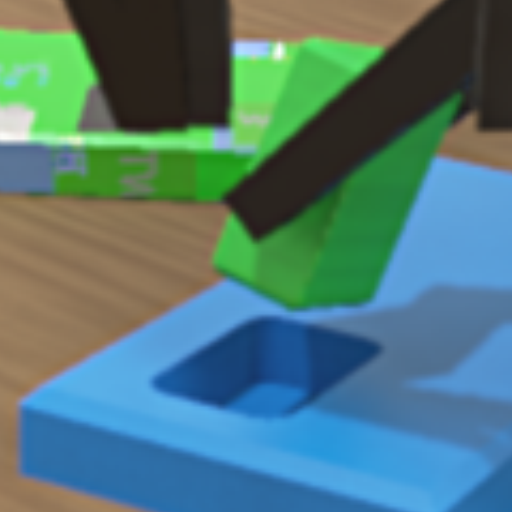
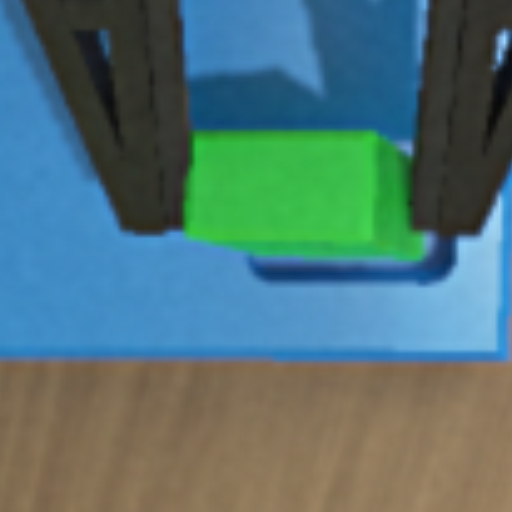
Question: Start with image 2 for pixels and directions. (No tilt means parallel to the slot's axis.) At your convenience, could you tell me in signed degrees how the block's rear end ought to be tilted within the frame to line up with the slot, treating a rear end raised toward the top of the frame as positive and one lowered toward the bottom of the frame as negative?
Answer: -13.8°
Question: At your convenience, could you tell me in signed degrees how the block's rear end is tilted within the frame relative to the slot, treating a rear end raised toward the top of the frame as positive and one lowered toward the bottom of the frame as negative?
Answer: +13.8°
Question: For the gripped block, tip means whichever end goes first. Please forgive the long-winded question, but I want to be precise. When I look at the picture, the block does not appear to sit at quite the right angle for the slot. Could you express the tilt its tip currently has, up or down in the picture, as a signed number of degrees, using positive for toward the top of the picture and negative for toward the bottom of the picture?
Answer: -13.8°
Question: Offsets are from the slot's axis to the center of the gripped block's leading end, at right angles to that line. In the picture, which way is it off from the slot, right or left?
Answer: left
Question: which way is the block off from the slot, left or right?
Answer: left
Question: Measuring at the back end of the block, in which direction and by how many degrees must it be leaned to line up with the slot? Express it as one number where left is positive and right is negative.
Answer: -16.3°
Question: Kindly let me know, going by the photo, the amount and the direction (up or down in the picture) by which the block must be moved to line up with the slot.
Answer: Down, 1 mm
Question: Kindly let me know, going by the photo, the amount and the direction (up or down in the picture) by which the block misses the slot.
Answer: Up, 1 mm
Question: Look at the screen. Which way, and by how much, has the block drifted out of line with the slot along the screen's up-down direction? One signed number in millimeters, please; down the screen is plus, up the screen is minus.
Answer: -1 mm
